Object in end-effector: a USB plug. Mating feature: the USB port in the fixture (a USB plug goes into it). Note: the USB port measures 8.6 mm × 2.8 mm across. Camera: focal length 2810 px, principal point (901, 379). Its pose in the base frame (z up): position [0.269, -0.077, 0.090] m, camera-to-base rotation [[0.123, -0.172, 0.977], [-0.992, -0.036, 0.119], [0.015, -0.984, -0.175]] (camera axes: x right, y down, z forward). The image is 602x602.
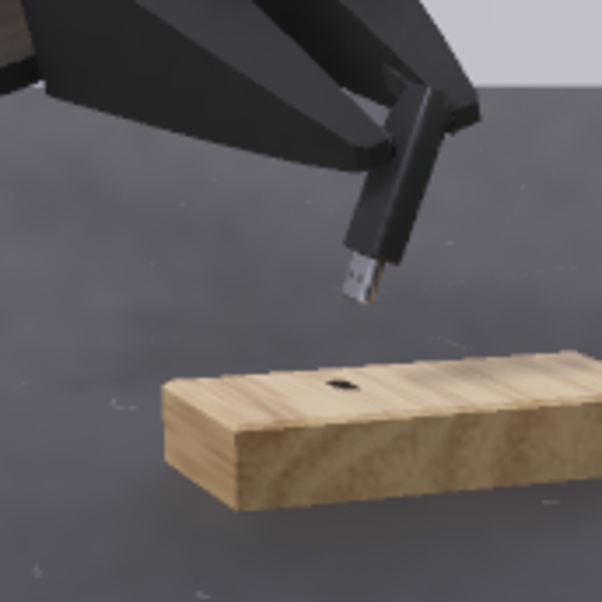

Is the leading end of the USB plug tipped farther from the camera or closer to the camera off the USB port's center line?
Closer
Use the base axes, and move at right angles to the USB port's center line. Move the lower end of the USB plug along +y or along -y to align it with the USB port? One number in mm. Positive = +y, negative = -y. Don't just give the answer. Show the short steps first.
Move right ≈ -2.1 mm, along [0.31, -0.95, 0.00]
Move farther from the camera ≈ -0.8 mm, along [0.95, 0.31, 0.00]
y: -2.1 × -0.95 + -0.8 × 0.31 = 1.7 mm
Answer: 1.7
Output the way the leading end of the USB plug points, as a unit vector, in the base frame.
[-0.20, 0.29, -0.94]
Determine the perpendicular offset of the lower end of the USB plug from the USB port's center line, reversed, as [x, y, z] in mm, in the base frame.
[-1.5, 1.7, 0.0]
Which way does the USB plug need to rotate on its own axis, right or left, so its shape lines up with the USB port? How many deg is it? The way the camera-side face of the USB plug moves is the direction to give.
Hard to tell from this view: probably between 26 degrees left and 4 degrees right. I'd look again from closer, or from another side.
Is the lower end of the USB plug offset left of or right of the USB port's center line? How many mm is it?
Right, 2.1 mm
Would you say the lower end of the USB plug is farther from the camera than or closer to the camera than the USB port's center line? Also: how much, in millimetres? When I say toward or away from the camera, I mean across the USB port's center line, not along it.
Hard to tell from this view: somewhere between 6.0 mm closer and 7.0 mm farther. I'd look again from closer, or from another side.
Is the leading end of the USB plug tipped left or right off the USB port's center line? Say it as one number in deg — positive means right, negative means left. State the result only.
-20
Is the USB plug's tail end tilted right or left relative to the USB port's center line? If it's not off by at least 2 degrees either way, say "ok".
Right
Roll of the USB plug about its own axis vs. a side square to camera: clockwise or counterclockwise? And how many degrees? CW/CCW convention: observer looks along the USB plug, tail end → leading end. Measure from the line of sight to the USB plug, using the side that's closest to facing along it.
Unclear from this view: somewhere between 14 degrees counterclockwise and 44 degrees counterclockwise. A closer look or another angle would help.
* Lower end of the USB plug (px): (355, 299)
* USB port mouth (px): (343, 385)
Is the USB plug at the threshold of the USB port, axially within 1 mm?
No
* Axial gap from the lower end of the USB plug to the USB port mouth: 13.1 mm
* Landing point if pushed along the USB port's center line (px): (357, 384)
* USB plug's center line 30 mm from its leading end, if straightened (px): (351, 103)
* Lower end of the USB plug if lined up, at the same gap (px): (341, 300)
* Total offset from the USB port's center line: 2.3 mm
